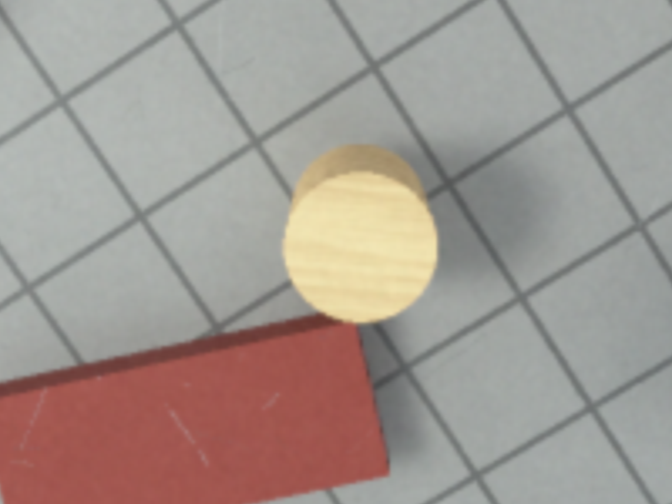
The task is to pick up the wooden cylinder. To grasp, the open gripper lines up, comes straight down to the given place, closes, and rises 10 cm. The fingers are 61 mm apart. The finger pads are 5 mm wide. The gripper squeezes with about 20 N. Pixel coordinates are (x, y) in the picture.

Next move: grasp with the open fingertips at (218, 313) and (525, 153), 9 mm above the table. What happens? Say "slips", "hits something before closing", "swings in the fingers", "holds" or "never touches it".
holds
